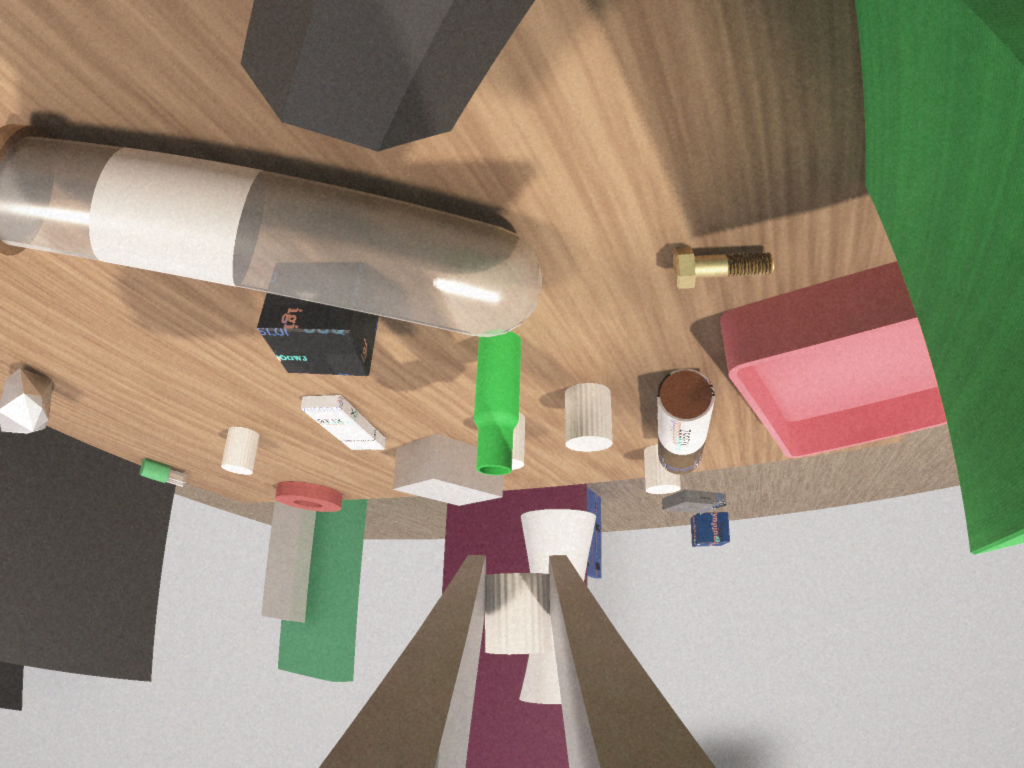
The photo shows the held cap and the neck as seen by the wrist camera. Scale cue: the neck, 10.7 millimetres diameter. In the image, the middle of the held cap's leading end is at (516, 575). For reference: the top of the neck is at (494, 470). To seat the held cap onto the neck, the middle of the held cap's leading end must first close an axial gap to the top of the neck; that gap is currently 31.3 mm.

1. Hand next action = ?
Tilt the held cap's rear end 3° left, pivoting on its leading end. Shift the held cap 8 mm left and 4 mm to the far side. Then push it straight on.
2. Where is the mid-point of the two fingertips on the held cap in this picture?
(517, 577)
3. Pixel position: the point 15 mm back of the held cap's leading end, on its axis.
(518, 628)
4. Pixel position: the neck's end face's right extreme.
(511, 471)
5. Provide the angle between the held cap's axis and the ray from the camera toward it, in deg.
86
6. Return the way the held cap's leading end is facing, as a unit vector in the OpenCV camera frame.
[-0.02, -0.92, 0.39]
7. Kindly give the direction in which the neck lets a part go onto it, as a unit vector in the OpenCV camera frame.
[0.03, -0.91, 0.42]
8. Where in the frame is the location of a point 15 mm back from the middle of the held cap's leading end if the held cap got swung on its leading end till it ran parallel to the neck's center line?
(515, 628)
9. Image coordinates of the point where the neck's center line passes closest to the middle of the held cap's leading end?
(489, 575)
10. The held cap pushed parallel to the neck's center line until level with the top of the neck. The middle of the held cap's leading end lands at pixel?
(519, 468)
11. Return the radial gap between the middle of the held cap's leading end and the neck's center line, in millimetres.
8
